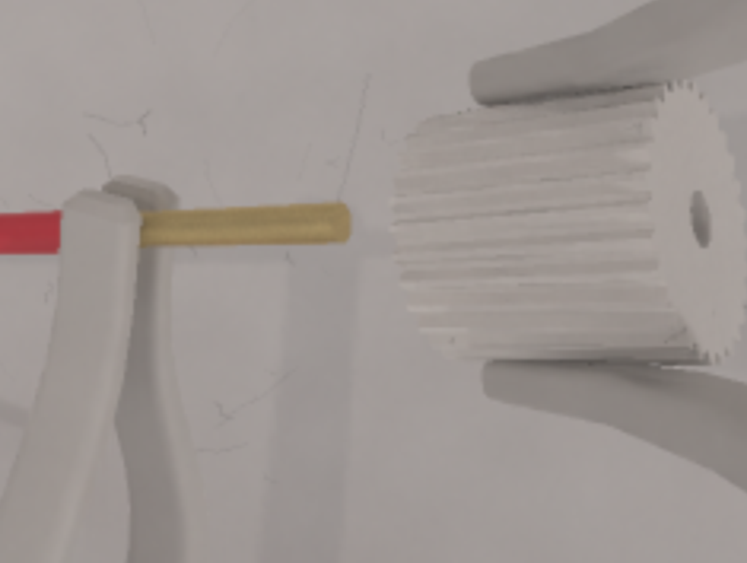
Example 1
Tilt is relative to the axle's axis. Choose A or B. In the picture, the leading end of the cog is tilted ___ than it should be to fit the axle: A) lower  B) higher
A
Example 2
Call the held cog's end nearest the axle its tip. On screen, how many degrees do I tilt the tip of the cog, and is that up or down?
3°, up
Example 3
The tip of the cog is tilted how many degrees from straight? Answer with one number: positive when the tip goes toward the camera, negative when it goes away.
-2°
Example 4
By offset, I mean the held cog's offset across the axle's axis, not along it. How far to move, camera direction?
1.7 mm away from the camera.
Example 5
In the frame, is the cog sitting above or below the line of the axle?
Below
